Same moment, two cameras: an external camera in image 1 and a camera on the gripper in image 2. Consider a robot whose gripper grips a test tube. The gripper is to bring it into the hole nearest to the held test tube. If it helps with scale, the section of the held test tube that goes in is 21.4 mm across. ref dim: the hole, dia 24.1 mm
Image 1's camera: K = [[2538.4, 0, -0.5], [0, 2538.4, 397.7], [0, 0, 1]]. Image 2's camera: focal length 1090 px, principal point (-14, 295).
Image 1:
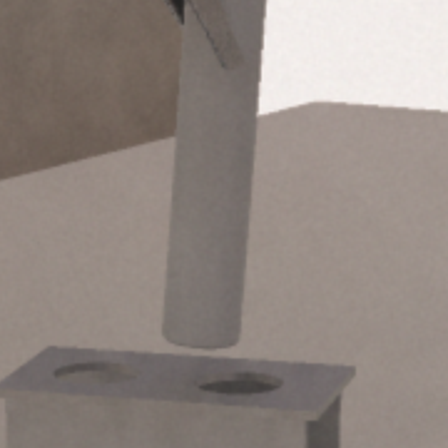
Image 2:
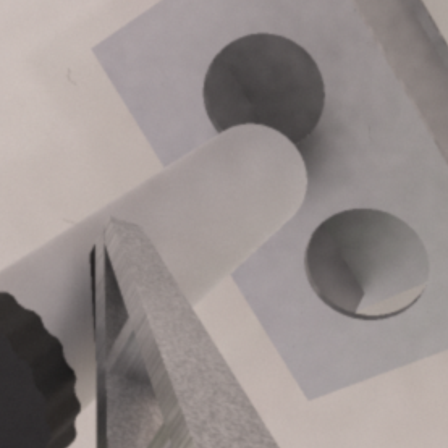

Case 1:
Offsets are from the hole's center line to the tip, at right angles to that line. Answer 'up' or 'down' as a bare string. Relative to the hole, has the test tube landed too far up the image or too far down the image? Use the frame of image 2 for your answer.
down
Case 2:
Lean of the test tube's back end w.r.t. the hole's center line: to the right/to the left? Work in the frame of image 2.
Left
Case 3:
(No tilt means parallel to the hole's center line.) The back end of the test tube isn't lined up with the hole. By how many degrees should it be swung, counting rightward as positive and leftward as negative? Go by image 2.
+3°
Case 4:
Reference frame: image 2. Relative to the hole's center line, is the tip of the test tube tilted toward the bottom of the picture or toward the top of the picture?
Down
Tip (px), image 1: (200, 340)
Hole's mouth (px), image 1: (238, 382)
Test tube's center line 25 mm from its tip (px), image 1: (207, 250)
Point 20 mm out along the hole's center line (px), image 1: (239, 310)
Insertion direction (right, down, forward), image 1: [0.02, 0.97, 0.26]
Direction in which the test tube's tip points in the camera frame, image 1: [-0.05, 0.96, 0.26]
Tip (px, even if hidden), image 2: (253, 176)
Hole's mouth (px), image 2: (262, 94)
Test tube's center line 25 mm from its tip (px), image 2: (206, 212)
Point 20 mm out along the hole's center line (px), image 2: (232, 121)
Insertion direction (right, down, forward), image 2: [0.47, -0.39, 0.79]
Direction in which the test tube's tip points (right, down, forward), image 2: [0.52, -0.34, 0.78]
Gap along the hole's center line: 9 mm
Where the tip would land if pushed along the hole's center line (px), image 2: (266, 162)
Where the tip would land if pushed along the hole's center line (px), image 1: (200, 374)
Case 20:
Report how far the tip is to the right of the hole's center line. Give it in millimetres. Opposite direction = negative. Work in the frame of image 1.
-10
